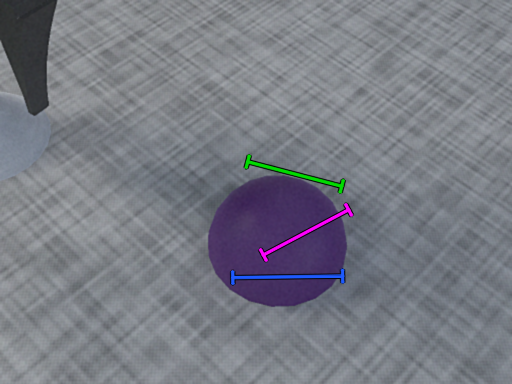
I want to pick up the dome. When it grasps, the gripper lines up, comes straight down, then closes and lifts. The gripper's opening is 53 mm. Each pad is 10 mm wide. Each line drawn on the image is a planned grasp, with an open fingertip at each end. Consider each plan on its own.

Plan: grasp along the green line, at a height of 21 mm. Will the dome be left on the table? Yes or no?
Yes

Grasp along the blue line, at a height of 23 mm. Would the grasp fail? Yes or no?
Yes
